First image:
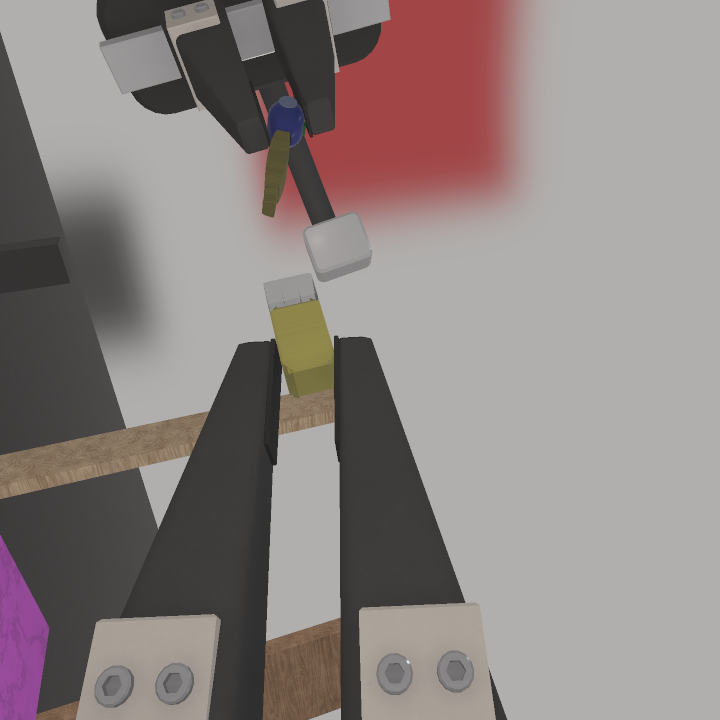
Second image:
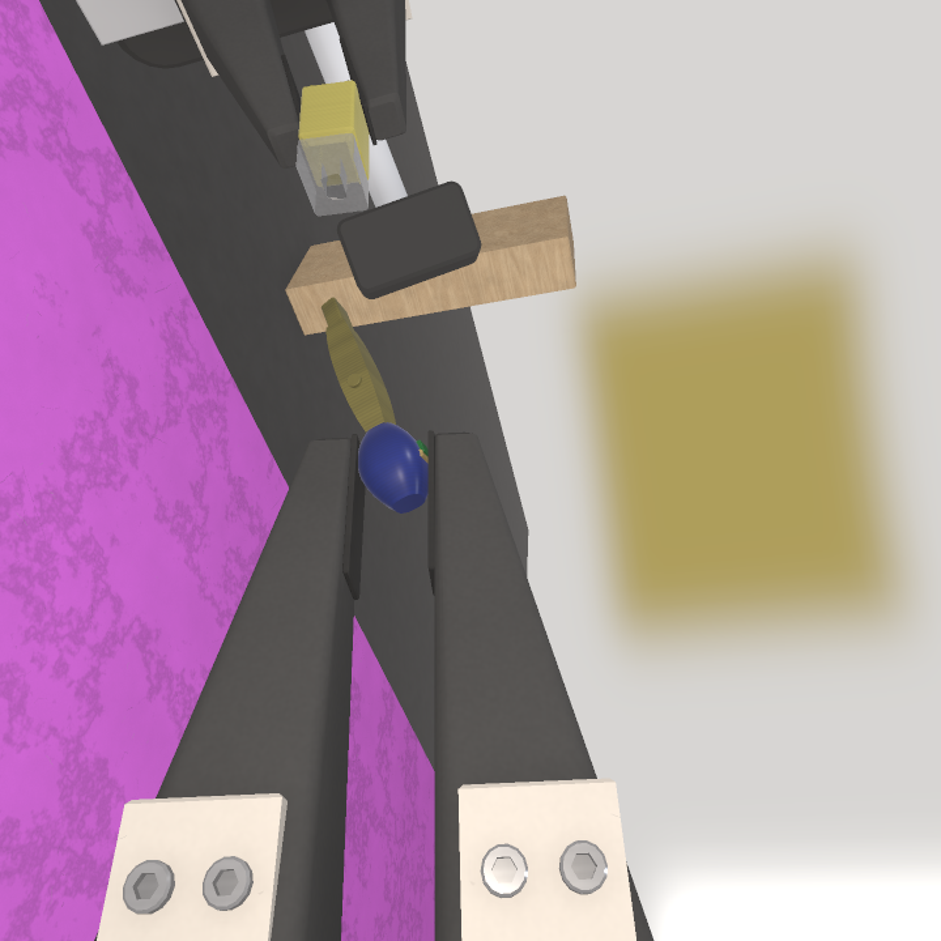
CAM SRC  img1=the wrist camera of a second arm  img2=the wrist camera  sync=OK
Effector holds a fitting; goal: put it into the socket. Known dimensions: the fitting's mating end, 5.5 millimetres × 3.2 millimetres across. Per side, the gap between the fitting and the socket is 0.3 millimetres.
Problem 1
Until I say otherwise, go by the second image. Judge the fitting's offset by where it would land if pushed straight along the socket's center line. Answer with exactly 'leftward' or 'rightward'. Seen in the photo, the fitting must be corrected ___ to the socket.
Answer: leftward
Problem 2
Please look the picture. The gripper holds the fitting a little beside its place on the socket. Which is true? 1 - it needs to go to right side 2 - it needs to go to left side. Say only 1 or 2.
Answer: 2
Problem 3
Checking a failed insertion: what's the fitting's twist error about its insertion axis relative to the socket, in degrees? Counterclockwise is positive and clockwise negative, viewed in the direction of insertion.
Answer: 12°
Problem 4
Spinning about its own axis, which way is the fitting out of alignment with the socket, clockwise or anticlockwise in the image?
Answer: It's out anticlockwise.
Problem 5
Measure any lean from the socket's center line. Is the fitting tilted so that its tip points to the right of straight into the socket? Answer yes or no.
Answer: no
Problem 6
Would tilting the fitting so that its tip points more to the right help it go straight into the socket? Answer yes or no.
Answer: yes
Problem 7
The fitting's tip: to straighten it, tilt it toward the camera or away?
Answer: Toward, by 5°.
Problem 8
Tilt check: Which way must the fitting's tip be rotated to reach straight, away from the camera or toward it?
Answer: The tip must be rotated 5° toward the camera.
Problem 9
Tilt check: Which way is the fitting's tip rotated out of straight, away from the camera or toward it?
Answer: The tip is rotated 5° away from the camera.
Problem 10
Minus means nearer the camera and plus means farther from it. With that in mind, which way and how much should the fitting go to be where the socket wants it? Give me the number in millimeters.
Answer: -3.0 mm
